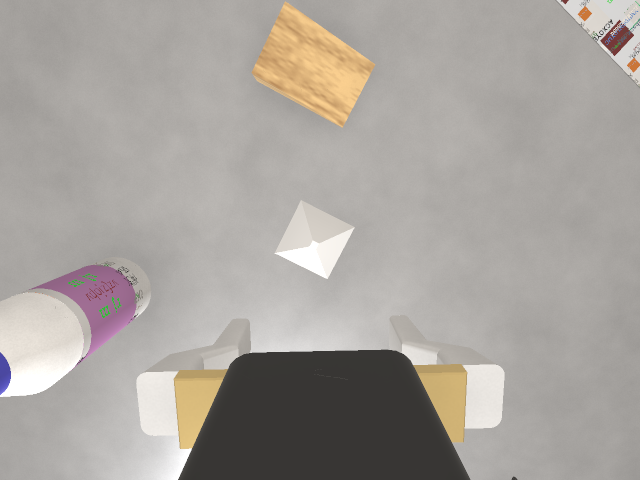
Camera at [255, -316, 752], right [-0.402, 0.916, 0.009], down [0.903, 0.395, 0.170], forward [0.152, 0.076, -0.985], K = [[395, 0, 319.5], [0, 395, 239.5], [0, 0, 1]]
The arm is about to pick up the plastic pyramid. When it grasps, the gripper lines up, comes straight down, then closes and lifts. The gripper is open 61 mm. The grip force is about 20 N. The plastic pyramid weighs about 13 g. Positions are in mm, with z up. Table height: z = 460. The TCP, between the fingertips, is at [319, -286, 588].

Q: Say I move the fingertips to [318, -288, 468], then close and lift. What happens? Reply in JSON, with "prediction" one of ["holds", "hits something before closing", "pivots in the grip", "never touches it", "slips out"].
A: {"prediction": "slips out"}
